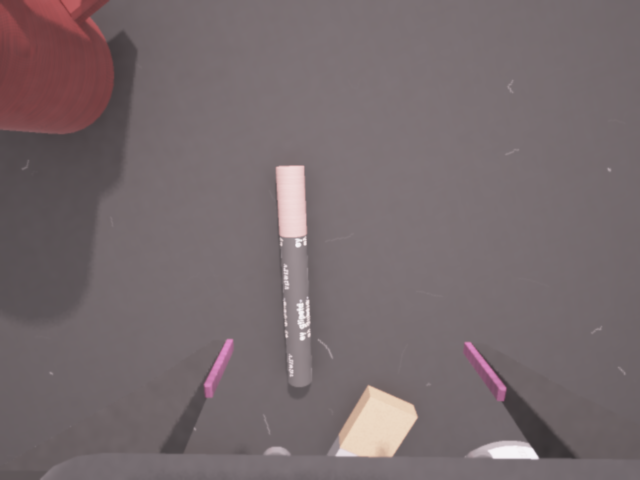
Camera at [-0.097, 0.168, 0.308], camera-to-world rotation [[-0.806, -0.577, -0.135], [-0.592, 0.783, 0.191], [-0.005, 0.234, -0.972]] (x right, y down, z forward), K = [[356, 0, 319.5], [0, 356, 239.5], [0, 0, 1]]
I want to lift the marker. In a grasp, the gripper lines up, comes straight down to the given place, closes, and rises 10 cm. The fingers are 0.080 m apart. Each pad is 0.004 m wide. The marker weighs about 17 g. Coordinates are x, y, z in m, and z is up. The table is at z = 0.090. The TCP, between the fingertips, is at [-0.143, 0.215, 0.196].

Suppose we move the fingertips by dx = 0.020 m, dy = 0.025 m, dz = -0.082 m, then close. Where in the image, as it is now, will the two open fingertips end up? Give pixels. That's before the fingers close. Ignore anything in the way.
[215, 283] and [354, 284]

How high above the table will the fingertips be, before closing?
0.024 m

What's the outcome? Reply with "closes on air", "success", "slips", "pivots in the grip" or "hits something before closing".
closes on air

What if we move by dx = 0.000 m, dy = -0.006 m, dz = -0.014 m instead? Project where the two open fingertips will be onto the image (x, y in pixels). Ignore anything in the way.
[251, 313] and [460, 315]

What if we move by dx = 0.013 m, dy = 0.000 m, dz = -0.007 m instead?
[207, 314] and [427, 316]

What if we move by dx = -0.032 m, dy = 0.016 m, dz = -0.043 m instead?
[291, 357] and [456, 359]

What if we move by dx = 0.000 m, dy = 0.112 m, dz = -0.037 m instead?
[130, 466] and [288, 468]

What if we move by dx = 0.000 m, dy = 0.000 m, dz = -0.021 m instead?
[246, 318] and [443, 320]

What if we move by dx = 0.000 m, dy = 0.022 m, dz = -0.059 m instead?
[237, 316] and [391, 318]

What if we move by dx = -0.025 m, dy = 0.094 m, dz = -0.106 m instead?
[227, 382] and [342, 383]

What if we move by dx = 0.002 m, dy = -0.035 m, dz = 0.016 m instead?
[282, 282] and [561, 285]
